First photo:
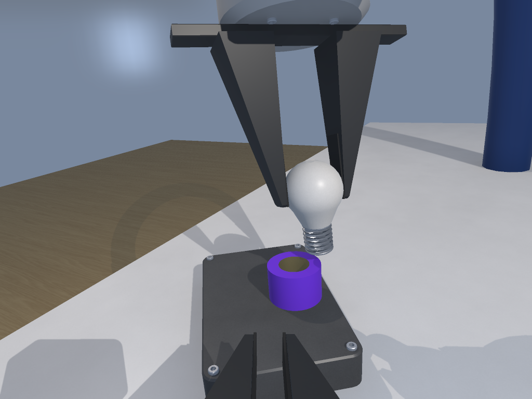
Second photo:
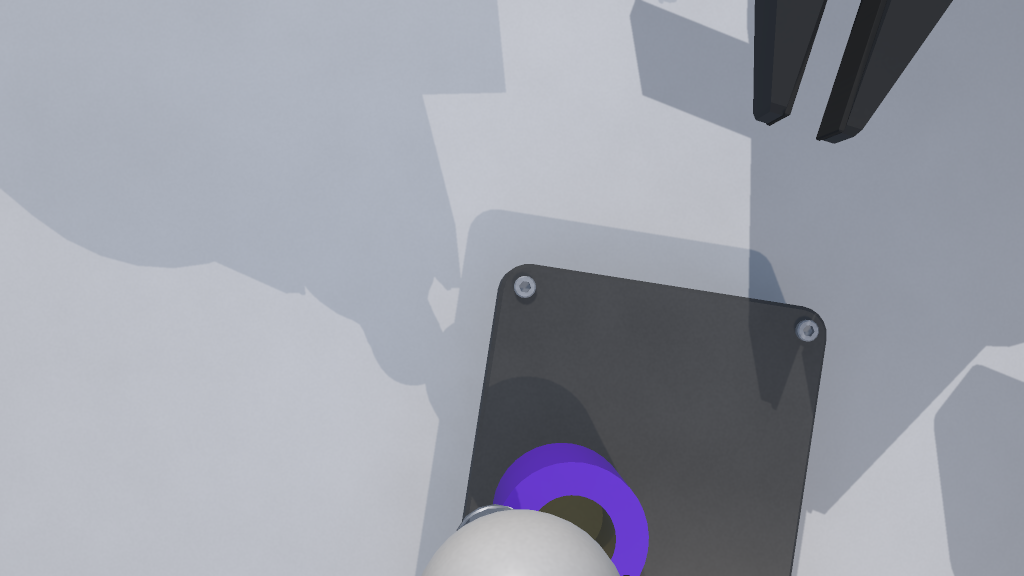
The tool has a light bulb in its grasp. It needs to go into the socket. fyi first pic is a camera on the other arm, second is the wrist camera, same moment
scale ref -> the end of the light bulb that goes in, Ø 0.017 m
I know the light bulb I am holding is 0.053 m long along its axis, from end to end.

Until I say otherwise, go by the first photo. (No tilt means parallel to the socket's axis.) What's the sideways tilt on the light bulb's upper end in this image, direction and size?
Left, 4°
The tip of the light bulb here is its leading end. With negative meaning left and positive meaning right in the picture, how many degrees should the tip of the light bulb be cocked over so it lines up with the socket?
-4°
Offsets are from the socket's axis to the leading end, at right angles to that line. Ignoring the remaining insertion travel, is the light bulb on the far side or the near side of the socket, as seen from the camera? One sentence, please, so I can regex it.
It is on the far side.
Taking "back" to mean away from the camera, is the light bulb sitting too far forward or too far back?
too far back
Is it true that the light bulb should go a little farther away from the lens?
No
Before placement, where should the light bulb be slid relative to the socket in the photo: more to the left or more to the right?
It should be slid more to the left.
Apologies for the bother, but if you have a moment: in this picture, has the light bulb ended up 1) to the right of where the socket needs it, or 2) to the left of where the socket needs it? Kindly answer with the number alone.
1
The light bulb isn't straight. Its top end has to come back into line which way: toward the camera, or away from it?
away
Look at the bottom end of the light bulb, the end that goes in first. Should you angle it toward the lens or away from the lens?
toward
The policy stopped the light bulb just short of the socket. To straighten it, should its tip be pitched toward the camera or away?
Its tip should be pitched toward the camera.
